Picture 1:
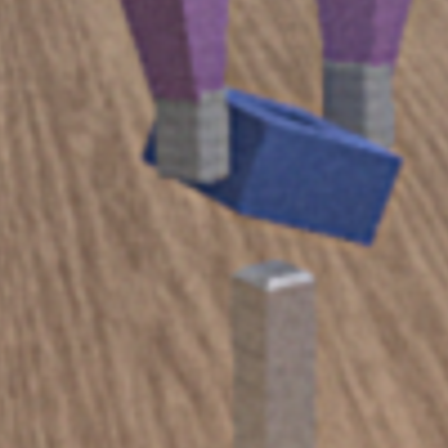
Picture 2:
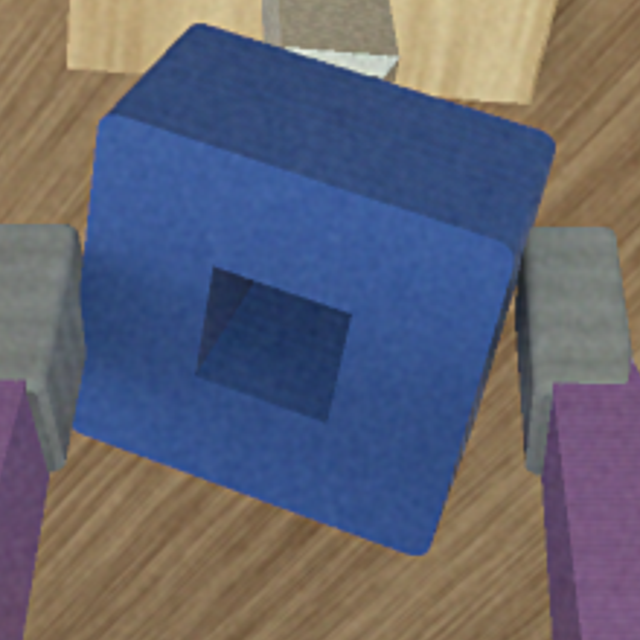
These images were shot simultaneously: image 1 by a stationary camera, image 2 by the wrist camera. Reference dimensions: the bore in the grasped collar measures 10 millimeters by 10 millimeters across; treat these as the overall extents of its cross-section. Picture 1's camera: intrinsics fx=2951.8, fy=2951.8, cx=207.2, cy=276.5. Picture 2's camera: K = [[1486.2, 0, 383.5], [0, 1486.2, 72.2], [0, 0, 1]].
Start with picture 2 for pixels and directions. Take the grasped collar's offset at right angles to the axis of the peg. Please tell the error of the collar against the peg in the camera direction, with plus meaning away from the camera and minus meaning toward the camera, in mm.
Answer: +4.4 mm
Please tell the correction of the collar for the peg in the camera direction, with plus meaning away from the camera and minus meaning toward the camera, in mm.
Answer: -4.4 mm
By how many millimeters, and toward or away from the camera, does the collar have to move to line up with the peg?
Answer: 4.4 mm toward the camera.
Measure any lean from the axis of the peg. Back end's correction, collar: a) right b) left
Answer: a
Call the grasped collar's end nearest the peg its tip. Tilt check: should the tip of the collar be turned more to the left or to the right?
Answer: left
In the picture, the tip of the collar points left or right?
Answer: right
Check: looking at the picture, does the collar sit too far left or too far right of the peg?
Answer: Too far left
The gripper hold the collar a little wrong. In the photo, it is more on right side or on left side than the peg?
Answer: Left side
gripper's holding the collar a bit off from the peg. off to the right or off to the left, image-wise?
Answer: to the left
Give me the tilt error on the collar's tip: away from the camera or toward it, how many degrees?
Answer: Away from the camera, 9°
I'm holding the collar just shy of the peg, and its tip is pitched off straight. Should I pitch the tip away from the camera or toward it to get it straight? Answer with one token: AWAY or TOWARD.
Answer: TOWARD
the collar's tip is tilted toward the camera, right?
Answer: no
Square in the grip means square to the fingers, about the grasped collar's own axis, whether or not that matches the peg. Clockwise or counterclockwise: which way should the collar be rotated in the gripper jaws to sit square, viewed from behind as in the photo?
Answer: Counterclockwise
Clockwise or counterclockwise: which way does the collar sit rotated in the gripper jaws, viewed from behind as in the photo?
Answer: Clockwise
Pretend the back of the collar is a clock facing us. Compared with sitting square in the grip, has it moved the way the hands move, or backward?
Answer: It has moved the way the hands move, 11°.
